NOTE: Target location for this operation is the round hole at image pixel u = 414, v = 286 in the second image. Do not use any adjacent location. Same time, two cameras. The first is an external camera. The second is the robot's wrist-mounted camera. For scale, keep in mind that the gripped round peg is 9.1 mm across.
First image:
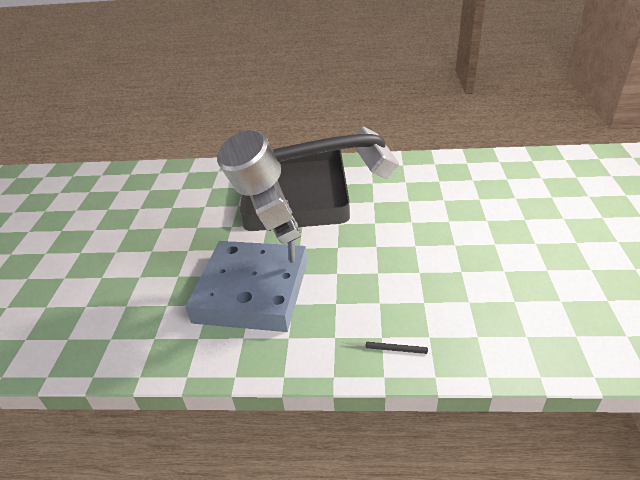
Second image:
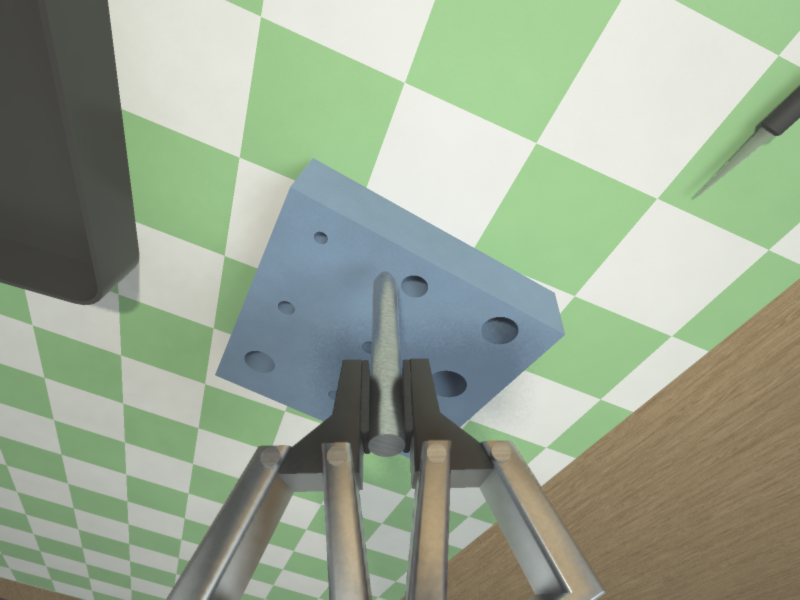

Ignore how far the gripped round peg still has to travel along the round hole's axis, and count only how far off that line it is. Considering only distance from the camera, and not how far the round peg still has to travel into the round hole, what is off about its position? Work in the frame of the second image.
It is too close to the camera
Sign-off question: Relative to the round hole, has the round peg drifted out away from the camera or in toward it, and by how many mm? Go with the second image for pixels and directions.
In toward the camera, 10.2 mm
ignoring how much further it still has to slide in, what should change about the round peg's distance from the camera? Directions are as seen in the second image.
make it farther
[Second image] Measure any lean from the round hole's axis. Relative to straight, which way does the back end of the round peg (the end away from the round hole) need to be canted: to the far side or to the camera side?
Far side
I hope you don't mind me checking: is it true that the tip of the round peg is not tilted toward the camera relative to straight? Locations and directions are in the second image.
Yes
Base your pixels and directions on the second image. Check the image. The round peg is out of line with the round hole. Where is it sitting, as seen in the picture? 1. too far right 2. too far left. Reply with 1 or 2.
2
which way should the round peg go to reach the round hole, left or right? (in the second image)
right
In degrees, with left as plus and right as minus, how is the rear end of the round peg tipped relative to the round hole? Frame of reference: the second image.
-8.7°
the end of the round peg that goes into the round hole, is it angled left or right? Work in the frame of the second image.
left
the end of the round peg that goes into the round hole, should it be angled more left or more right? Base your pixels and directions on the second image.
right
